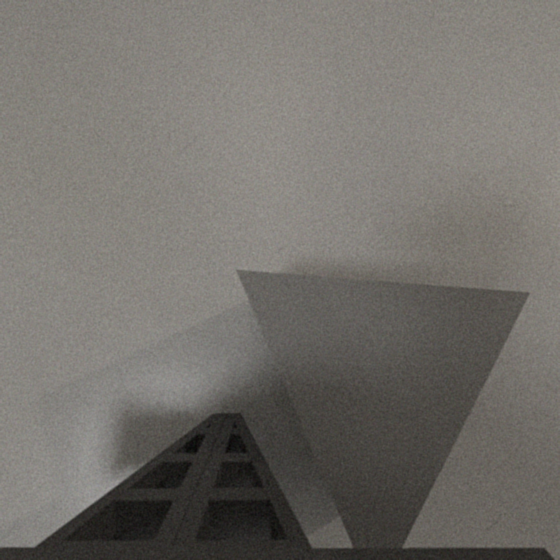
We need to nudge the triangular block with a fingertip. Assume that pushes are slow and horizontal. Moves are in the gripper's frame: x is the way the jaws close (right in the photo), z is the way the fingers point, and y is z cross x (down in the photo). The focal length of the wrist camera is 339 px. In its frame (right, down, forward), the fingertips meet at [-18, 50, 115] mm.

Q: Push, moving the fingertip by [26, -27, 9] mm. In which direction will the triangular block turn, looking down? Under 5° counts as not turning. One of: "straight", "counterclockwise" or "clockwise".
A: clockwise
